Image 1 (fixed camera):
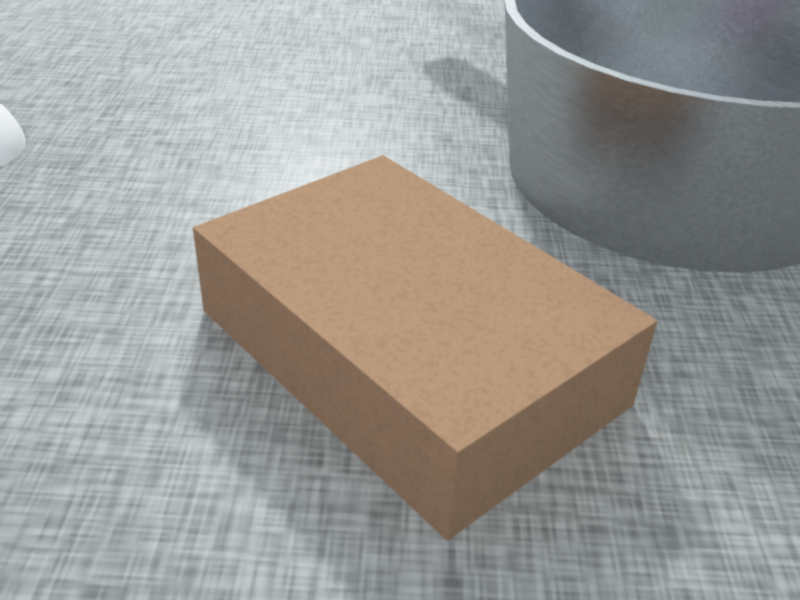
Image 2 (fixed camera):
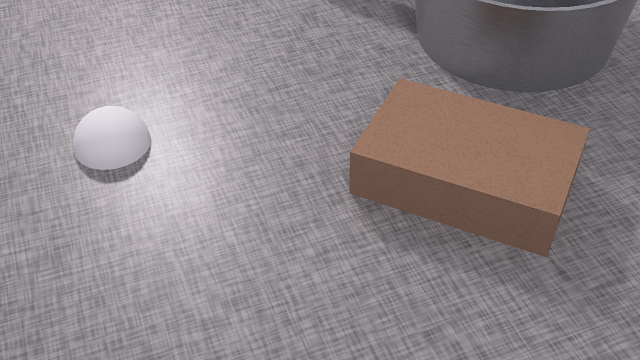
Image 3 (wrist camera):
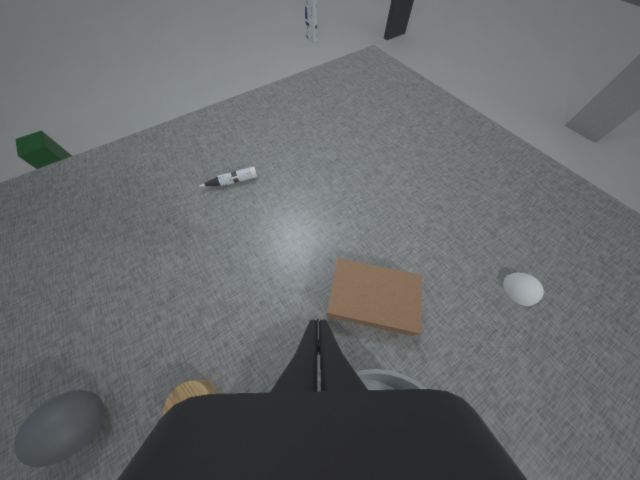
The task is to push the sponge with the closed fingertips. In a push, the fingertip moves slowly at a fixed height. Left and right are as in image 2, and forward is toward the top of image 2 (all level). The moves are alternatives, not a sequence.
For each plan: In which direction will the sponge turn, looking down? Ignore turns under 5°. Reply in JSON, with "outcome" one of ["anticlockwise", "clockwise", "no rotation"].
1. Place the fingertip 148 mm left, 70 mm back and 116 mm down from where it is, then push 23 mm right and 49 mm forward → {"outcome": "clockwise"}
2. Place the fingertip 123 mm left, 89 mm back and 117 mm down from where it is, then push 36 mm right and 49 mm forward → {"outcome": "no rotation"}
